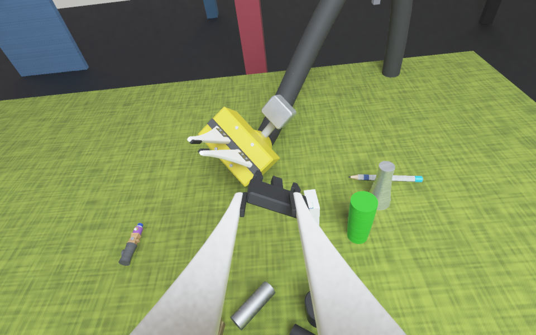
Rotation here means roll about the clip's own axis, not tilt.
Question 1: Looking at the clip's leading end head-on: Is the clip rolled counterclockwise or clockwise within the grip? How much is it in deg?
20 degrees counterclockwise
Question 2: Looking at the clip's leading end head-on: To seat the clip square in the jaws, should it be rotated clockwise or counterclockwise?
clockwise
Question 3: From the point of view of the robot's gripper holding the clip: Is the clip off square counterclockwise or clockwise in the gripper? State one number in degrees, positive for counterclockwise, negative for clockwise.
-20
